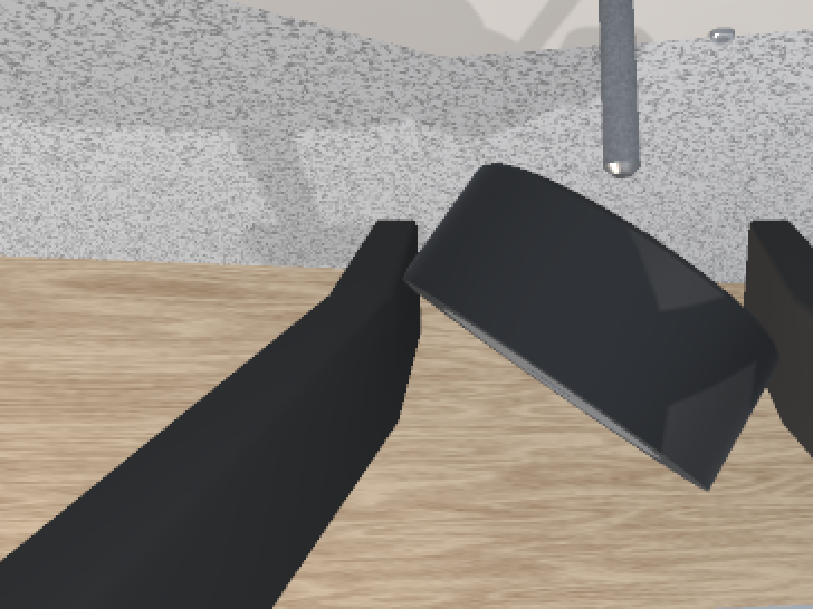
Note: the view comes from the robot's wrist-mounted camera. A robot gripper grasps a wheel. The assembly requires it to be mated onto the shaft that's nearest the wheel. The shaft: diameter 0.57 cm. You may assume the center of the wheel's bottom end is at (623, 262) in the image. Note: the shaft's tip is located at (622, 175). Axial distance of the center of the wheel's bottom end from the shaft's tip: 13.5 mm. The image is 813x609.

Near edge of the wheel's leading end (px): (625, 218)
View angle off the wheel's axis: 79°
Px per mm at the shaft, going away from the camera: 1.8
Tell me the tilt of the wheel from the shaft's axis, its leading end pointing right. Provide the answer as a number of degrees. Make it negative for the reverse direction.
33
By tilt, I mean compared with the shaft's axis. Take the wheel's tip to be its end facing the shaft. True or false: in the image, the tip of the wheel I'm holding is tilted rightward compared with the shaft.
True
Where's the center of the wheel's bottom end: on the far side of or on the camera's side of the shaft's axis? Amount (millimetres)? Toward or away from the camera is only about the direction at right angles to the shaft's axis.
Camera's side, 1.4 mm
